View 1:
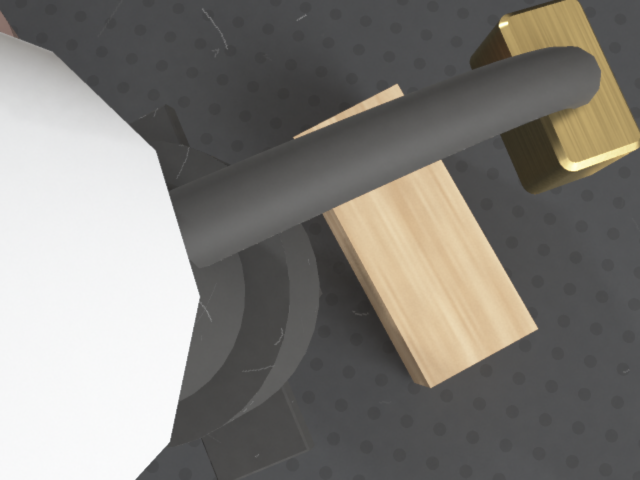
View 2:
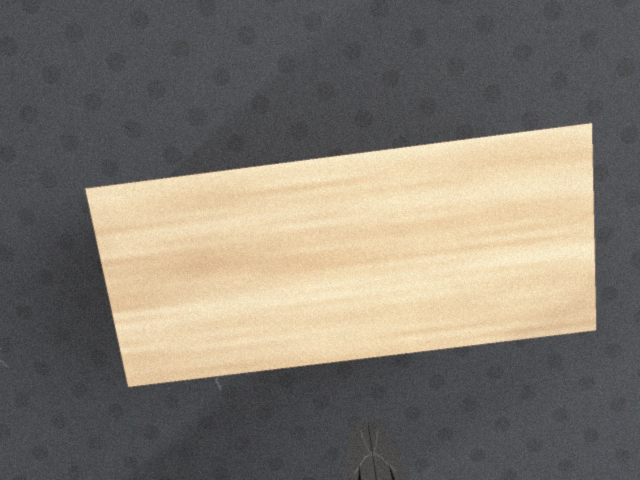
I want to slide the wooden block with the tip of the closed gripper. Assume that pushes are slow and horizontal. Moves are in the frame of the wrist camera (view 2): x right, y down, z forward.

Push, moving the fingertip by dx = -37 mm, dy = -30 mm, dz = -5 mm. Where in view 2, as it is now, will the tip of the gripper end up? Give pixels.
[225, 319]

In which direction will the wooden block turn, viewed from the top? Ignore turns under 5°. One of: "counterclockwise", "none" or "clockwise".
clockwise

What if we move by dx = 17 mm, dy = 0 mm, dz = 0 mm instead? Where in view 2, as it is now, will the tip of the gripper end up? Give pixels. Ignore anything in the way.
[430, 427]

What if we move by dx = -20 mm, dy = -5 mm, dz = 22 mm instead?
[295, 382]
